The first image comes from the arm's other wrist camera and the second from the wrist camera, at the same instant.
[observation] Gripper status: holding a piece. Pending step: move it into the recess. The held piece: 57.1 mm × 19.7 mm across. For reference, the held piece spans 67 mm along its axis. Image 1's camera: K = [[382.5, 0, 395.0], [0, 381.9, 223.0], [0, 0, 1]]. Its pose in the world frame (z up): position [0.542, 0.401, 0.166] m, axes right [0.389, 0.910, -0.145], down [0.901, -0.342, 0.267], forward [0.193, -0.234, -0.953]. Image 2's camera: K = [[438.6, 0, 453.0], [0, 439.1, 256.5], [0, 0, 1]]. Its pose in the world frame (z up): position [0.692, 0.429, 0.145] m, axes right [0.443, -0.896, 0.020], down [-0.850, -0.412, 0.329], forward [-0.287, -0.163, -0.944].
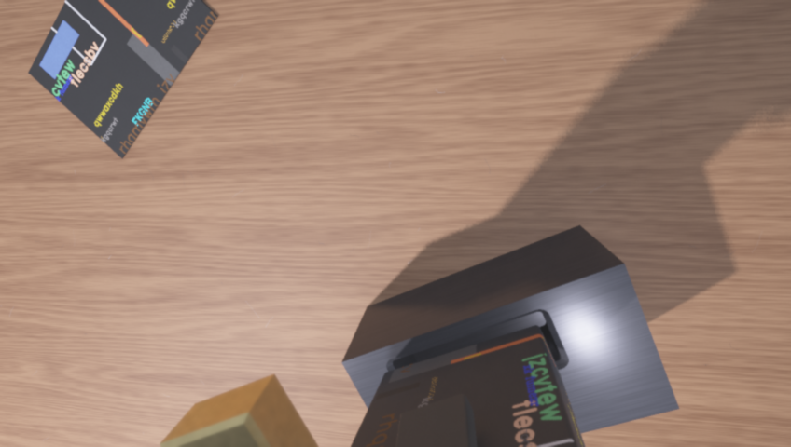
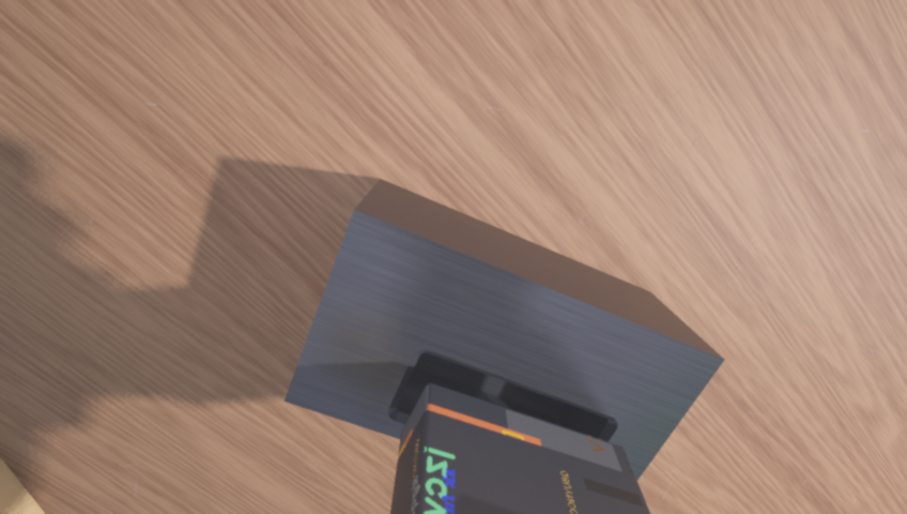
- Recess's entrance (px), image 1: (473, 363)
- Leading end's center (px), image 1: (467, 375)
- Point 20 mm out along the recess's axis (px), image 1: (477, 403)
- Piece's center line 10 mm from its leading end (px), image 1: (466, 392)
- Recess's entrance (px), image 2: (504, 419)
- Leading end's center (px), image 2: (513, 440)
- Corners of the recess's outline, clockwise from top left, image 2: (421, 354), (612, 424), (577, 476), (393, 414)
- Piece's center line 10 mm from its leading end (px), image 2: (518, 474)
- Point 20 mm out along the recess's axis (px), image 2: (515, 477)
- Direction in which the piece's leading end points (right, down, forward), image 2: [0.00, -0.45, 0.89]
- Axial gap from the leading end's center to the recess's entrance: 6.4 mm
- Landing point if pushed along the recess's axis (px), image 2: (510, 424)
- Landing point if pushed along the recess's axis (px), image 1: (467, 363)
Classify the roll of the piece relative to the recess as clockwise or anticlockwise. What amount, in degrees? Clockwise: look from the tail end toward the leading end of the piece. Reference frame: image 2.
0°
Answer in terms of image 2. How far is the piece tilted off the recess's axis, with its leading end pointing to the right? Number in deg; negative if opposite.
3
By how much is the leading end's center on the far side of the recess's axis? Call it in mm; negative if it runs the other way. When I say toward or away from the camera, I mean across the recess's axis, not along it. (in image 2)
2.0
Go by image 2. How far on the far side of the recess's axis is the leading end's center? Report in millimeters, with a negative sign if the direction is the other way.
2.0
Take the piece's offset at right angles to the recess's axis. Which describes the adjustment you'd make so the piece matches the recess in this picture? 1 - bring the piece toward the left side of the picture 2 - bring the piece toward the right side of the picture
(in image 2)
1
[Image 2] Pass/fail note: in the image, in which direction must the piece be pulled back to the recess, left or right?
Left
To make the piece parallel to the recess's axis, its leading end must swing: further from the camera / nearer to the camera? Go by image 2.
Further
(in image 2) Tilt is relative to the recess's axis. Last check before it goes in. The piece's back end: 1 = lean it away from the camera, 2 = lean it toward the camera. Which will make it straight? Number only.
2
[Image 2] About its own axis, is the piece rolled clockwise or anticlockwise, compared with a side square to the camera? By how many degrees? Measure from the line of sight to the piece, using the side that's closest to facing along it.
Clockwise, 33°
